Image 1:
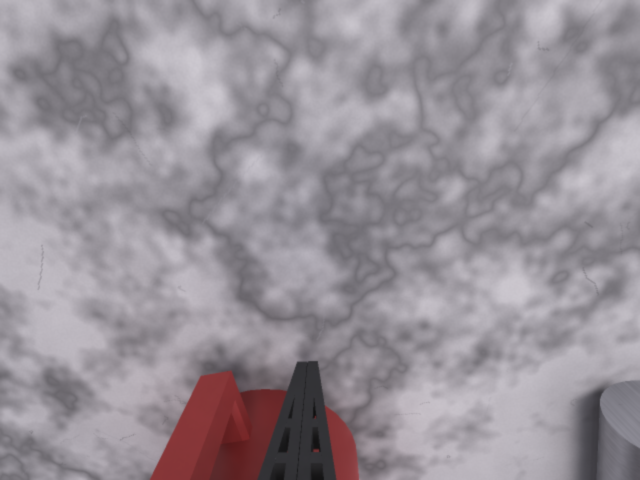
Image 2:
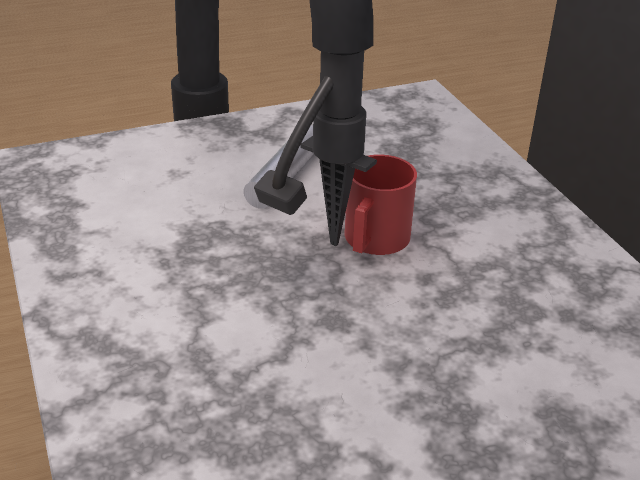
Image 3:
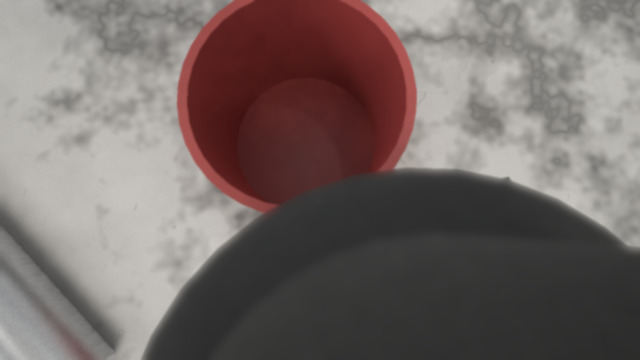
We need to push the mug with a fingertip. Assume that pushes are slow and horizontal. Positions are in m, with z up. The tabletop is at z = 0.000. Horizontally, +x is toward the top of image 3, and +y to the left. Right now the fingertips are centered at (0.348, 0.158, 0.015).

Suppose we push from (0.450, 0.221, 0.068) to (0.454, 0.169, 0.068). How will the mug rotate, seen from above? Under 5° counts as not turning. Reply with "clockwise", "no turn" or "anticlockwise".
clockwise
